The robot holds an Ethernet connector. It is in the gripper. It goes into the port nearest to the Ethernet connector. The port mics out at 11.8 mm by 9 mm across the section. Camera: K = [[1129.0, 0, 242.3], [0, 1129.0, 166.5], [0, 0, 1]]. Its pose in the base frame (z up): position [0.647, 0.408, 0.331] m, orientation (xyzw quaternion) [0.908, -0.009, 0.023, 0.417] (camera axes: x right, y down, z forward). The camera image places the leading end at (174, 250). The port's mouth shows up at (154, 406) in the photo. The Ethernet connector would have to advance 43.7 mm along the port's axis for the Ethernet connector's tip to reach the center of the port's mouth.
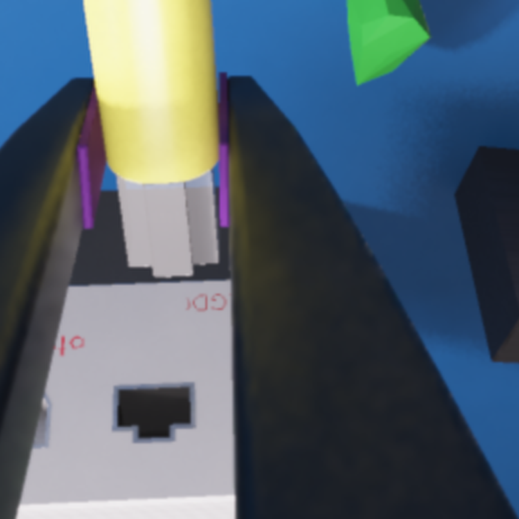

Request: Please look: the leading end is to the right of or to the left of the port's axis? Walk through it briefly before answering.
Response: Leading end at (174, 250), port at (154, 406)
Gap along the axis ≈ 43.7 mm
Pushed straight in, it lands at (186, 411)
Its miss has a component of 31.7 px to the right
Scale that way ≈ 6.21 px/mm
Offset = 31.7 / 6.21 = 5.1 mm
So: right
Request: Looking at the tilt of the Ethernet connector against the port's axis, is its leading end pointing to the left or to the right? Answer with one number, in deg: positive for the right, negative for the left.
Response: 1
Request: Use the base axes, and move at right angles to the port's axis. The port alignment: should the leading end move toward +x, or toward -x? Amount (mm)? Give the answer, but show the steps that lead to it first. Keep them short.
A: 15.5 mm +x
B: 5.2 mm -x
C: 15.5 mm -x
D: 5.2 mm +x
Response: Move to the right ≈ -5.1 mm, along [1.00, 0.00, -0.08]
Move further from the camera ≈ 1.5 mm, along [-0.08, 0.00, -1.00]
x: -5.1 × 1.0 + 1.5 × -0.08 = -5.2 mm
So: B
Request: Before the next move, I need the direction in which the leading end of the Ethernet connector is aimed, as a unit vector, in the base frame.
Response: [0.04, -0.97, 0.25]
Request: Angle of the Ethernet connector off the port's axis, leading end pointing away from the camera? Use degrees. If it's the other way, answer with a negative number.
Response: -15
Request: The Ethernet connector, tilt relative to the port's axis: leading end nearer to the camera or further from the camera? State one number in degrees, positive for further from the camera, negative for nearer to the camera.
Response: -15
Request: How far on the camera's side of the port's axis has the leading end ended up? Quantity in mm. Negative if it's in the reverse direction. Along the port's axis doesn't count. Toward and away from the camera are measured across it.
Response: 1.5
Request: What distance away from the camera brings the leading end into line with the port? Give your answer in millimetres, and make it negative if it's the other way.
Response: 1.5
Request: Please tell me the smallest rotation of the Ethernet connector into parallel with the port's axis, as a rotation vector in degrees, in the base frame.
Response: [15, 0, -2]
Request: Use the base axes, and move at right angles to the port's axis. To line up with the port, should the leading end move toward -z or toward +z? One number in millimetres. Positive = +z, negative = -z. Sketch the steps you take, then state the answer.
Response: Move to the right ≈ -5.1 mm, along [1.00, 0.00, -0.08]
Move further from the camera ≈ 1.5 mm, along [-0.08, 0.00, -1.00]
z: -5.1 × -0.08 + 1.5 × -1.0 = -1.1 mm
So: -1.1
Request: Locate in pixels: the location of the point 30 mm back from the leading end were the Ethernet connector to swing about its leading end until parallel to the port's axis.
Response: (163, 90)
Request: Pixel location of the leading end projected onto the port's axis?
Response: (135, 244)
